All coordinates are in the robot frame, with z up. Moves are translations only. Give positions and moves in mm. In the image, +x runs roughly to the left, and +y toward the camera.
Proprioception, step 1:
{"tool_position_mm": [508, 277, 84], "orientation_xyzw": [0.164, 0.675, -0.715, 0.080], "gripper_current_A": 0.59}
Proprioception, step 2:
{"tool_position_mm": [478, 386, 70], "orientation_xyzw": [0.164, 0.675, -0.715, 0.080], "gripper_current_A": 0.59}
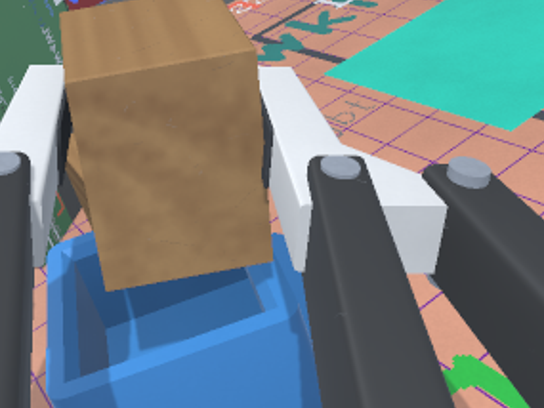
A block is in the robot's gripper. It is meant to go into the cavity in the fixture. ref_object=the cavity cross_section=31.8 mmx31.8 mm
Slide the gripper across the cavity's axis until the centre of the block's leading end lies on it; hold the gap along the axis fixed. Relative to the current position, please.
[7, -3, 0]
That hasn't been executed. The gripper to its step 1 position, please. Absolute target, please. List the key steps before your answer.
Now at [478, 386, 70]
Move by [30, -109, 14]
x: 478 + 30 = 508
y: 386 - 109 = 277
z: 70 + 14 = 84
So: [508, 277, 84]
